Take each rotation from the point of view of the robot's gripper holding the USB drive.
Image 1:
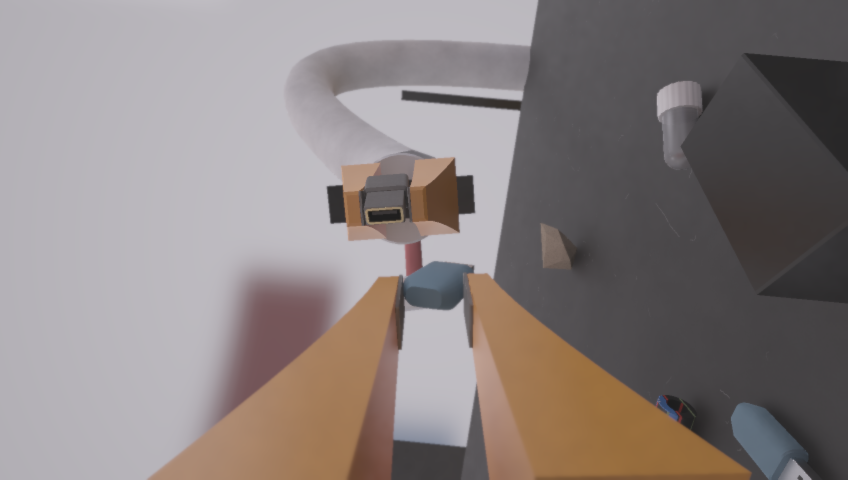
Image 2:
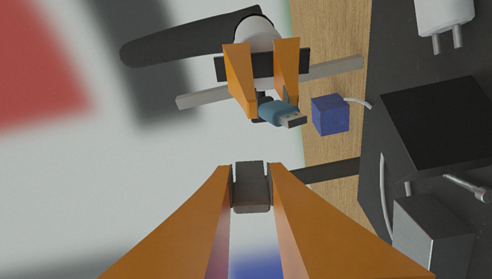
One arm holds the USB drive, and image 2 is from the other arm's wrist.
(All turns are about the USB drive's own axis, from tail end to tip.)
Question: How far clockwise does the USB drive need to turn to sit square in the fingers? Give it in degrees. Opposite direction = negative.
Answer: -4

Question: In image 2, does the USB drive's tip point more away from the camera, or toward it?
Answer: Toward
